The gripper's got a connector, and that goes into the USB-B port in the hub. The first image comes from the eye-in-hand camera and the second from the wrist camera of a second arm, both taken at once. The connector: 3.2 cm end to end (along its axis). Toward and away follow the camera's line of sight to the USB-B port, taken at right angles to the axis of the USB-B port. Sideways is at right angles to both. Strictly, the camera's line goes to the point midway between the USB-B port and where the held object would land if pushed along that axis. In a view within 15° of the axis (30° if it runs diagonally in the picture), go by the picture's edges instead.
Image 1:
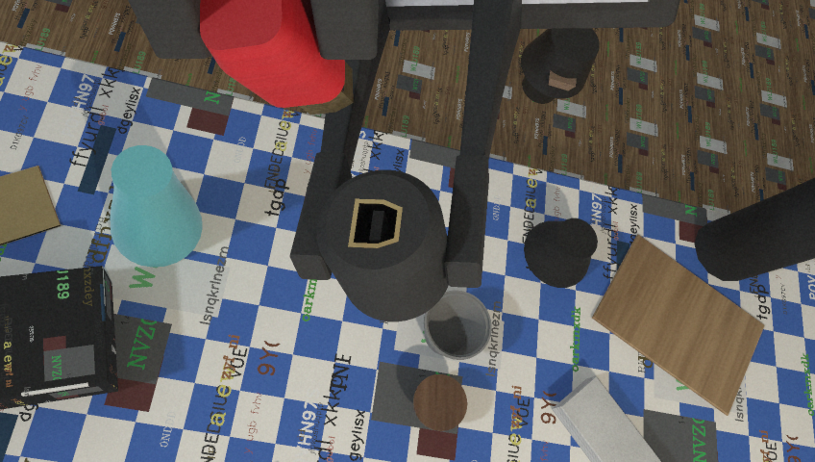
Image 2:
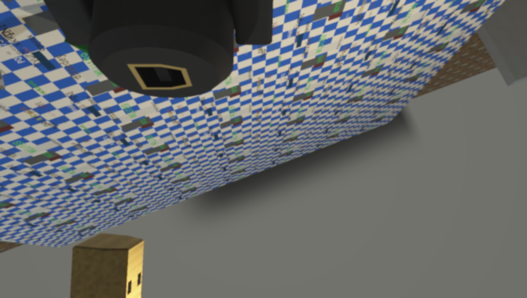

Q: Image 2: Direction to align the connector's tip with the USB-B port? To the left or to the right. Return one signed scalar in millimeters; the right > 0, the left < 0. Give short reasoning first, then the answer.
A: Tip at [111, 241], USB-B port at [162, 77]
Gap along the axis ≈ 30.1 mm
Pushed straight in, it lands at [129, 51]
Its miss has a component of 34.5 px to the left
Scale that way ≈ 6.05 px/mm
Offset = 34.5 / 6.05 = 5.7 mm
Answer: 5.7

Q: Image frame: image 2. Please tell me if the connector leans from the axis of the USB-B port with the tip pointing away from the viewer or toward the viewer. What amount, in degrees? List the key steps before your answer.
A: If it were straight, the connector would be seen about 86° from end-on
It's seen about 105° from end-on
Its back end leans 105 - 86 = 19° away from the viewer, so its tip points toward the viewer
Answer: 19° toward

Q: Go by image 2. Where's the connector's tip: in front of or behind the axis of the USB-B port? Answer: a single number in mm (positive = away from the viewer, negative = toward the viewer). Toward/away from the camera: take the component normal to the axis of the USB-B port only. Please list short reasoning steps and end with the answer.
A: Image 2: tip at [111, 241], USB-B port at [162, 77]
Image 1: tip at [331, 89], USB-B port at [375, 223]
Let g be the gap along the axis, d the offset away from image 2's camera, and s the offset to the right in image 2
s ≈ -5.7 mm
In image 2 it looks 23.7 mm out along the axis: 0.91 g + 0.42 d + 0.02 s = 23.7
In image 1 it looks 22.9 mm out along the axis: 0.47 g - 0.64 d - 0.61 s = 22.9
Solving: g = 30.0 mm, d = -8.3 mm
Answer: -8.3

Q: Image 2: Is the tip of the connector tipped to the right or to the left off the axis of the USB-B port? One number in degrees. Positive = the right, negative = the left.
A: -1
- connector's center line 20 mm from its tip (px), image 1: [281, 42]
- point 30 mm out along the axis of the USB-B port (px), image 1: [341, 140]
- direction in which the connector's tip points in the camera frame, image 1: [0.23, 0.11, 0.97]
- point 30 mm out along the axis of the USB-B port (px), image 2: [150, 245]
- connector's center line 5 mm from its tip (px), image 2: [110, 275]
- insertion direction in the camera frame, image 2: [0.00, -0.96, 0.28]
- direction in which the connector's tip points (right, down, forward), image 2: [0.07, -1.00, -0.04]
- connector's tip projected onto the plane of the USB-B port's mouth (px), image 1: [366, 179]

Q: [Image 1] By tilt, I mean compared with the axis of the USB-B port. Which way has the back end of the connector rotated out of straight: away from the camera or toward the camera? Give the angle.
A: Toward the camera, 15°

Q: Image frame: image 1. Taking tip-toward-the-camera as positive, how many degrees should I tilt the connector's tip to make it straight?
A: 15 degrees
